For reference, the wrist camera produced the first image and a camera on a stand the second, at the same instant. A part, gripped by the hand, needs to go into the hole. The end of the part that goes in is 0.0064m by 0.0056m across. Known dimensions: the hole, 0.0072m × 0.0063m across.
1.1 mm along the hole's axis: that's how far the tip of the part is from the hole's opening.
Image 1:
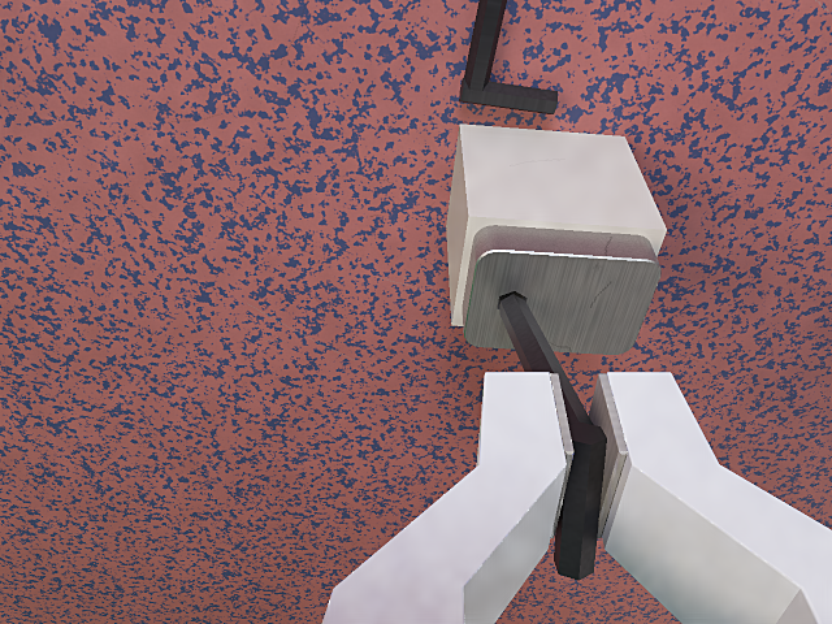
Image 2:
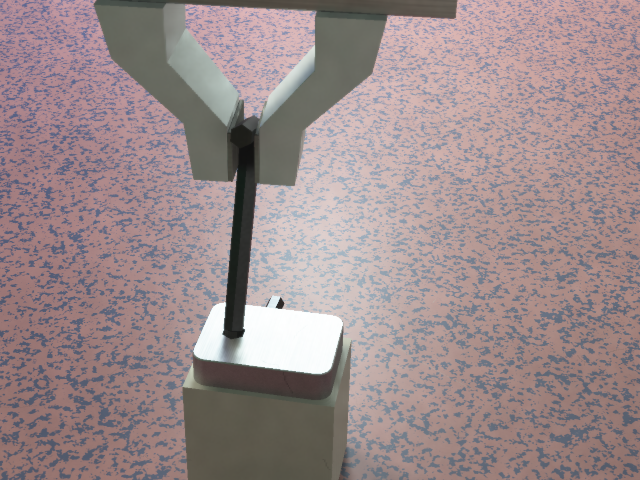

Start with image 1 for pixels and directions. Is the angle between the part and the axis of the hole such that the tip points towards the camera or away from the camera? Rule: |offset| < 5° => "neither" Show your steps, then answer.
If it were straight, the part would be seen about 41° from end-on
It's seen about 23° from end-on
Its back end leans 41 - 23 = 18° towards the camera, so its tip points away from the camera
So: away

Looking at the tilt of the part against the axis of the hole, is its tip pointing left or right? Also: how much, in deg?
left, 7°

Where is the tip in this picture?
(512, 306)

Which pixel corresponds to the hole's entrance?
(511, 303)

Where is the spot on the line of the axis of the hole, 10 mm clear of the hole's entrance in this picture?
(516, 333)

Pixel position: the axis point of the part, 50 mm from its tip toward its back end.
(567, 419)

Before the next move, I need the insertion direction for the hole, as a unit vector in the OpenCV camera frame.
[0.00, -0.66, 0.75]

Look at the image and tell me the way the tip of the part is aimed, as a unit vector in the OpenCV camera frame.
[-0.05, -0.36, 0.93]

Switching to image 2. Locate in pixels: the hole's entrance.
(233, 331)

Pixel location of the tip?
(233, 329)

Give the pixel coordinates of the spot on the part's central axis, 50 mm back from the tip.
(248, 160)

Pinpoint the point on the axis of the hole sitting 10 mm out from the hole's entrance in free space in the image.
(233, 304)

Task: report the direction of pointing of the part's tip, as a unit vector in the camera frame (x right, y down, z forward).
[-0.10, 0.97, 0.22]

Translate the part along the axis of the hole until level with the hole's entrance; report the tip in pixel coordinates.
(233, 332)

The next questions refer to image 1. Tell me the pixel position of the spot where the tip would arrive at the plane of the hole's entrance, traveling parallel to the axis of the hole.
(511, 303)
